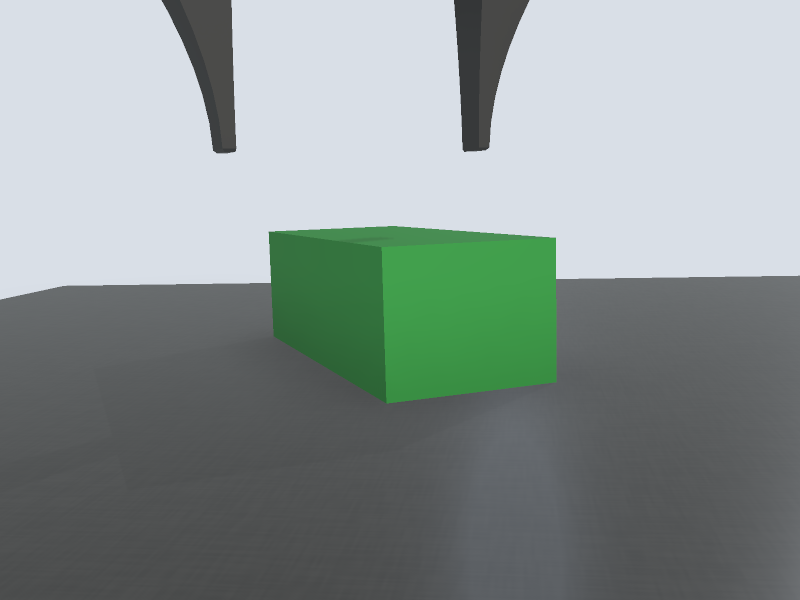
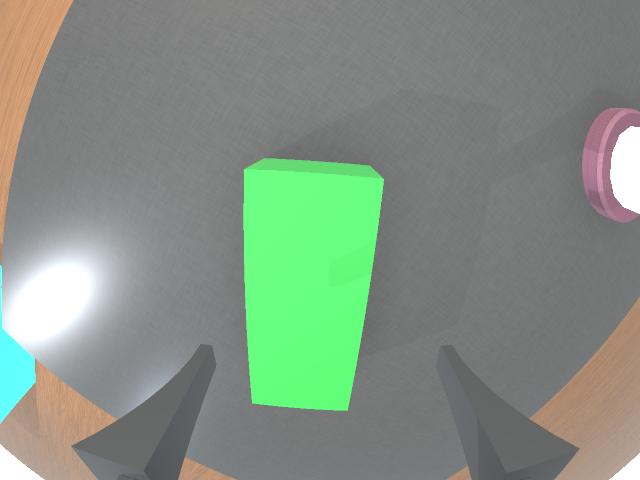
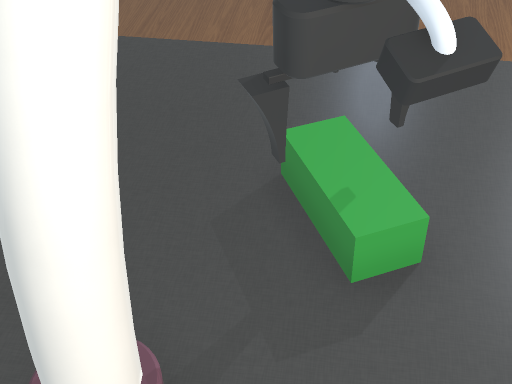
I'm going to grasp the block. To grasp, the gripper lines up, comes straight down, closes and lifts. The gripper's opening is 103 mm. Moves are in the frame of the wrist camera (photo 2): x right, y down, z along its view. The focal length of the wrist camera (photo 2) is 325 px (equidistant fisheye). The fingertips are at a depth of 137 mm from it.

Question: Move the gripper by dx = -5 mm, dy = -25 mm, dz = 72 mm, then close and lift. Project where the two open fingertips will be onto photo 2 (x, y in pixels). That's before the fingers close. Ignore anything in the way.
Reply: (239, 282) and (395, 283)

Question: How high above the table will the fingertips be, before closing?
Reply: 7 mm

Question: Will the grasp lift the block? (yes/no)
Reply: yes

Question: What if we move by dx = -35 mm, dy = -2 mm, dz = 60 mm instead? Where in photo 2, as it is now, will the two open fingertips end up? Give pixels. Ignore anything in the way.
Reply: (192, 317) and (351, 321)

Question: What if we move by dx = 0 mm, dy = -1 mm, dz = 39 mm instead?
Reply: (234, 329) and (414, 330)

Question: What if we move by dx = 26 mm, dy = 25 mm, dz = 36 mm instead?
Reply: (280, 376) and (454, 370)

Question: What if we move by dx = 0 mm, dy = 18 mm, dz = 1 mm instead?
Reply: (217, 389) and (433, 390)

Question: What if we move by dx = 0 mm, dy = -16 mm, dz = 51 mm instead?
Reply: (238, 301) and (410, 301)

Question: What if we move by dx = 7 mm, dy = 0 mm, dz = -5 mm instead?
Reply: (226, 358) and (456, 356)

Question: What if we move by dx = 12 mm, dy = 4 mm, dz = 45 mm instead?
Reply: (257, 336) and (430, 334)

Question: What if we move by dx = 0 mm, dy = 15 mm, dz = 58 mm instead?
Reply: (243, 345) and (405, 346)
